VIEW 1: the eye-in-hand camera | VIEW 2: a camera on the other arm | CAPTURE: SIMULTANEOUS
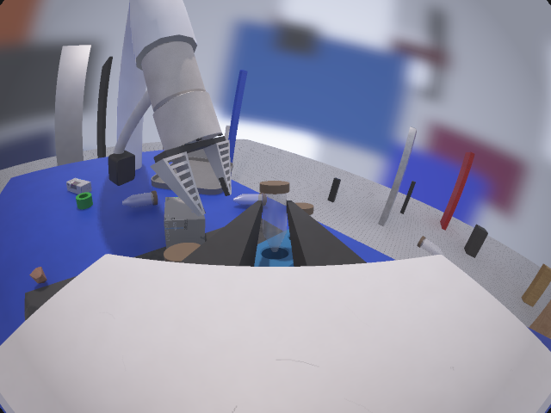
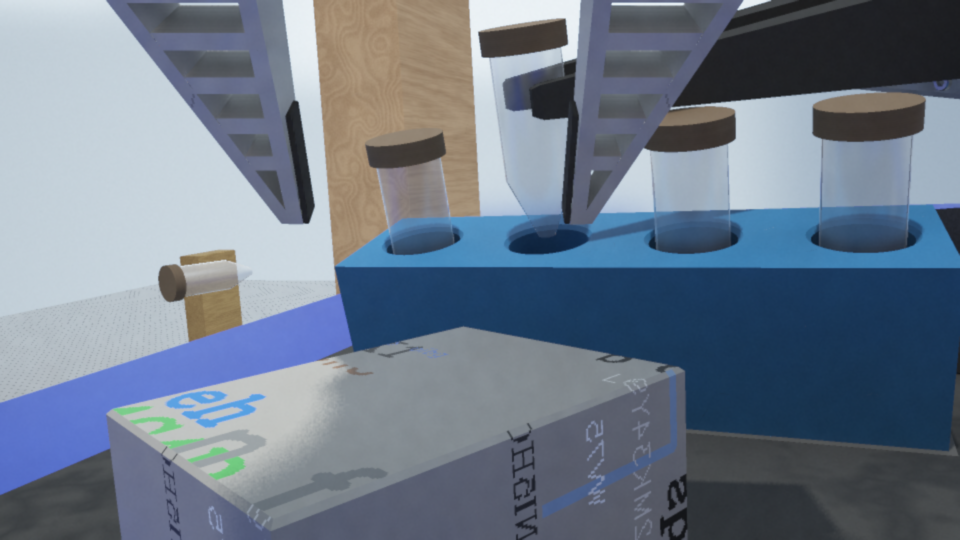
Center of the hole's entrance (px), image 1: (274, 252)
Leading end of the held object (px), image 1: (274, 250)
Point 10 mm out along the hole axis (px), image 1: (274, 241)
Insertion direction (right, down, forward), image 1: [0.00, 0.96, 0.27]
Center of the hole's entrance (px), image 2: (547, 238)
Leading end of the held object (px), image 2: (547, 234)
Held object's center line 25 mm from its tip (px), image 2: (536, 145)
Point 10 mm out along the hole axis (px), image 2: (543, 203)
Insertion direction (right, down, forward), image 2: [0.14, 0.92, 0.35]
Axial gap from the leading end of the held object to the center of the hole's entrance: 1.2 mm
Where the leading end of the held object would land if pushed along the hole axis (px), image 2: (547, 238)
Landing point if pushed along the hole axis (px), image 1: (274, 252)
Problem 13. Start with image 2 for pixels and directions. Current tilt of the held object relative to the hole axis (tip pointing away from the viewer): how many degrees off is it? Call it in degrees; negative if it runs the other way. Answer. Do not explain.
0
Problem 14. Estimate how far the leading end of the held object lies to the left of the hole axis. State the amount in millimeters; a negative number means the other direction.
0.0
